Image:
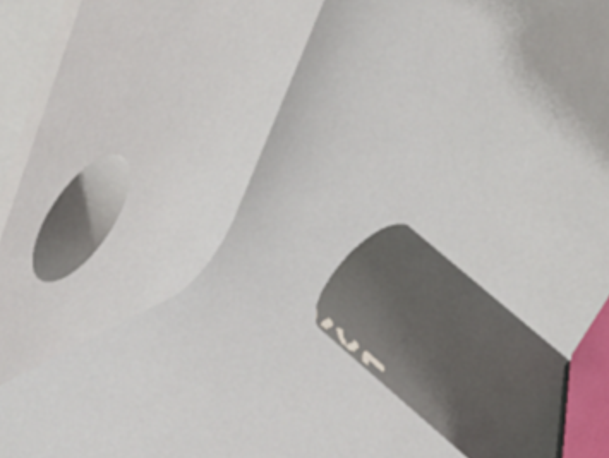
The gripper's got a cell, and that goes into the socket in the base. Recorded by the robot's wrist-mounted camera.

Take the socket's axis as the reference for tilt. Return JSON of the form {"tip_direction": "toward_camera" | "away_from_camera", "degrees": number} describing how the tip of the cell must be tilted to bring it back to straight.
{"tip_direction": "toward_camera", "degrees": 9}

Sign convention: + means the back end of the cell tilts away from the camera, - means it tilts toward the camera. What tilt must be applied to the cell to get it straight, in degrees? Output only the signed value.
+9
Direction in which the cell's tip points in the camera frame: [-0.75, -0.62, 0.22]
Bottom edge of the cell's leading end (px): [318, 327]

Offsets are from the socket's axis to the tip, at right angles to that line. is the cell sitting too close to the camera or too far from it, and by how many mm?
too far from the camera, 7.0 mm
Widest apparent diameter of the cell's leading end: 135 px
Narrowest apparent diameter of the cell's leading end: 52 px
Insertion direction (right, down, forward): [-0.86, -0.51, 0.04]
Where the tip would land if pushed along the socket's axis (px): [157, 154]

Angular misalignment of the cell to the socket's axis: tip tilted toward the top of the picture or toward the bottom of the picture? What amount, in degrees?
Up, 10°

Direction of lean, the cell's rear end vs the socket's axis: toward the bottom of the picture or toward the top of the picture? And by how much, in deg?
Down, 10°
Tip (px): [362, 275]
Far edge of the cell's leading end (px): [382, 291]
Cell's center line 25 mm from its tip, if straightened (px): [566, 395]
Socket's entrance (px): [82, 218]
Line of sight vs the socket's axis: 66°
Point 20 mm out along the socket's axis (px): [252, 319]
